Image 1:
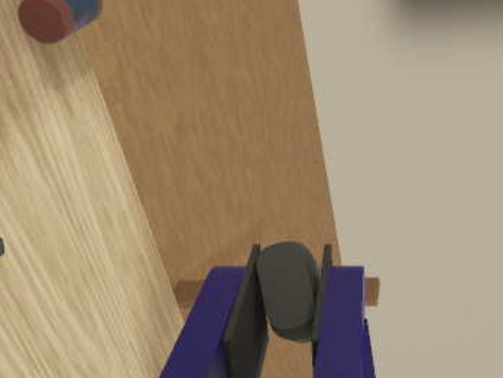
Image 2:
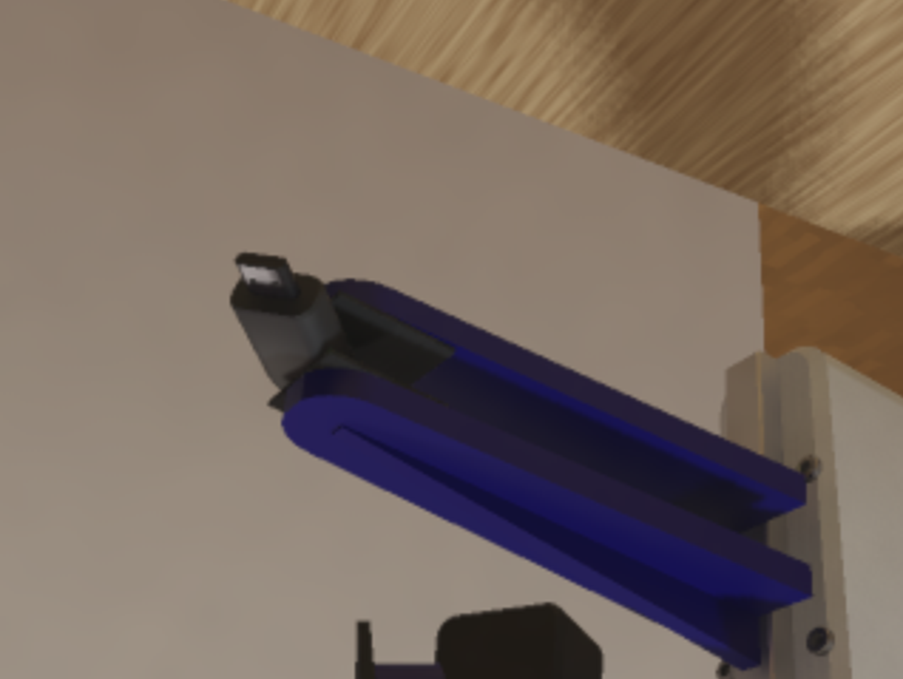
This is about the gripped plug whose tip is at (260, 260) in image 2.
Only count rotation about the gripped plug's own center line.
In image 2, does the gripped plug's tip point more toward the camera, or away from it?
Toward
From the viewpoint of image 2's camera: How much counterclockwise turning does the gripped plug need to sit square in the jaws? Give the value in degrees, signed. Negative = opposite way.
+15
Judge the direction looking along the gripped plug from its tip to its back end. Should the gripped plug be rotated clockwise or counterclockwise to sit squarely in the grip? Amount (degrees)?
Counterclockwise, 15 degrees
